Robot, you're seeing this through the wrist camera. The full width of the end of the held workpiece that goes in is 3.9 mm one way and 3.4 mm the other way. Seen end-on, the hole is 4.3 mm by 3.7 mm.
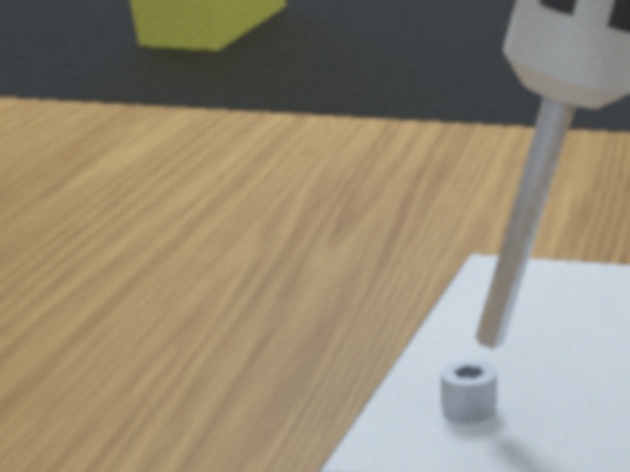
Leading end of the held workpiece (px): [488, 342]
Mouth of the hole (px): [469, 372]
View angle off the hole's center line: 64 deg
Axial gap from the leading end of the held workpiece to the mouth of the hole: 4.9 mm
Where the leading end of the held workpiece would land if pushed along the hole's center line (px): [488, 376]
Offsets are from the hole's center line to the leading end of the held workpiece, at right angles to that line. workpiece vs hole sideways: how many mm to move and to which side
2.5 mm, left
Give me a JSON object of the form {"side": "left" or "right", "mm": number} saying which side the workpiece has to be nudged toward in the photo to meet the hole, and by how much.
{"side": "left", "mm": 2.5}
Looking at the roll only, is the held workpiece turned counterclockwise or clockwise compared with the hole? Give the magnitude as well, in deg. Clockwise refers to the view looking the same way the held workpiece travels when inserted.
Unclear from this view: somewhere between 22 deg clockwise and 15 deg counterclockwise. A closer look or another angle would help.
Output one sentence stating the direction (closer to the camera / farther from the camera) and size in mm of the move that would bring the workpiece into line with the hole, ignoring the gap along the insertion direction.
Move it 1.4 mm farther from the camera.
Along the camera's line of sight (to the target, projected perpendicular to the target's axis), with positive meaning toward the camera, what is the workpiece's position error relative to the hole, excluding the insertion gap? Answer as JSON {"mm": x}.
{"mm": 1.4}
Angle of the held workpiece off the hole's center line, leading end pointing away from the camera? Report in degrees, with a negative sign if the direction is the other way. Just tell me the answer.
4
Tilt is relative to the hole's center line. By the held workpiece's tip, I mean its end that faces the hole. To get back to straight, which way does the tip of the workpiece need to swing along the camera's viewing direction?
Toward the camera
